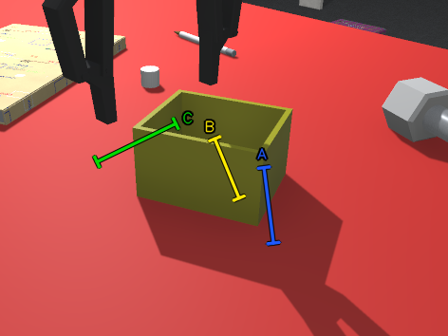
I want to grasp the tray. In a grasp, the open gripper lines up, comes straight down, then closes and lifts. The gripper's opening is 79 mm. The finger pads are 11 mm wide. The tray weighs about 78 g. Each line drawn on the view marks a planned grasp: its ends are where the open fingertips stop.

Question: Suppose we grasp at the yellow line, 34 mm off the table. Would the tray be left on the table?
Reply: No.
